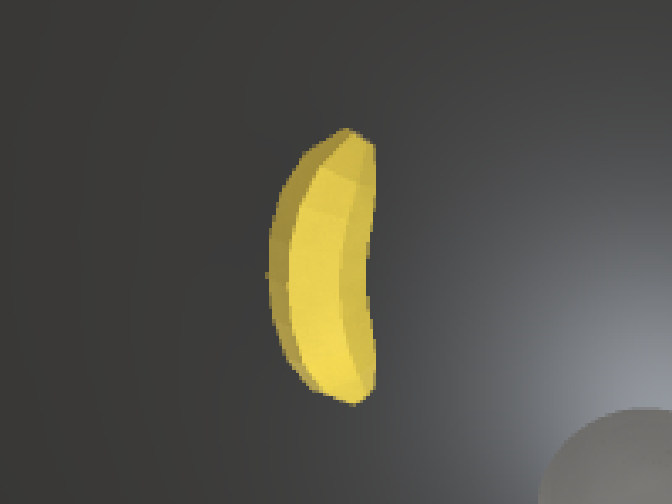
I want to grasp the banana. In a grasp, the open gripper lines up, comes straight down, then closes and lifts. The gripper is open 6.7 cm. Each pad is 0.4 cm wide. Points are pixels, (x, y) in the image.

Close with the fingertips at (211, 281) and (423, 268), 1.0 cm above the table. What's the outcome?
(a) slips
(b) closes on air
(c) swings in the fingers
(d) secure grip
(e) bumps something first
d
